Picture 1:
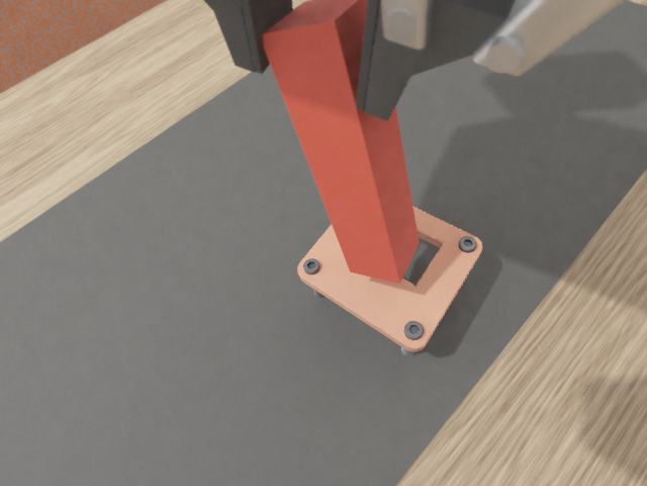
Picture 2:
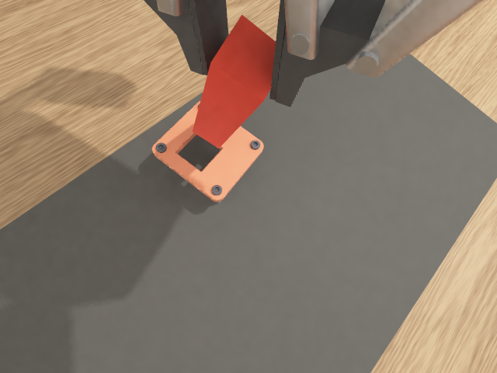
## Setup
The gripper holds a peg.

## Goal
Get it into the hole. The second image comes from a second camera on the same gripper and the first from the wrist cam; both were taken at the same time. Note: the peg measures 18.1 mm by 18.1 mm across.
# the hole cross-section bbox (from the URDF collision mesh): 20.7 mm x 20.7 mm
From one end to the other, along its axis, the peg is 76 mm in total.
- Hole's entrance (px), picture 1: [405, 249]
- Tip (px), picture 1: [384, 257]
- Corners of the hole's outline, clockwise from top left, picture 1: [395, 218], [443, 242], [415, 284], [367, 257]
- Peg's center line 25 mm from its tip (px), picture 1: [369, 201]
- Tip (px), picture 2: [213, 127]
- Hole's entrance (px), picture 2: [199, 149]
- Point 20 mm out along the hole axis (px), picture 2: [196, 133]
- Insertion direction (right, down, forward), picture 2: [-0.12, 0.31, 0.94]
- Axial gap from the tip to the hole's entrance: 12.2 mm
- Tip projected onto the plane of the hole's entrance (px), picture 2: [213, 137]
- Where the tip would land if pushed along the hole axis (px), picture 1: [383, 273]

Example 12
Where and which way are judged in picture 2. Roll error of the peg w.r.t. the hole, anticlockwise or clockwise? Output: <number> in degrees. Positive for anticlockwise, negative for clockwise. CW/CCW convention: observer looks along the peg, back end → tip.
10

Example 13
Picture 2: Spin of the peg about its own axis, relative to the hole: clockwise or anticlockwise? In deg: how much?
10° anticlockwise

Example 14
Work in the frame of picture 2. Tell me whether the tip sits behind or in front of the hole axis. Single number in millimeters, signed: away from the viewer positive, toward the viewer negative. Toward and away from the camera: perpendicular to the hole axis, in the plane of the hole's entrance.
7.9

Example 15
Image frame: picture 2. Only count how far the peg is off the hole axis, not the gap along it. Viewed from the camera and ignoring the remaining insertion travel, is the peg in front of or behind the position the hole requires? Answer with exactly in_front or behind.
behind

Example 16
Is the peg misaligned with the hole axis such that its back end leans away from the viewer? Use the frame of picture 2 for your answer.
No

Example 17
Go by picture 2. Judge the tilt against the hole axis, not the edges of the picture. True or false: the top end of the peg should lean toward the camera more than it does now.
False

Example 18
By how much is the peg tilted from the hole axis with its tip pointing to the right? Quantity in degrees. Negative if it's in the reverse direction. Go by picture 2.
-8

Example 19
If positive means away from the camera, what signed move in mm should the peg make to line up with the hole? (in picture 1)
+10.6 mm

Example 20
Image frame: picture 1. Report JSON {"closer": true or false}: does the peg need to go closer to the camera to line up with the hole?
{"closer": false}
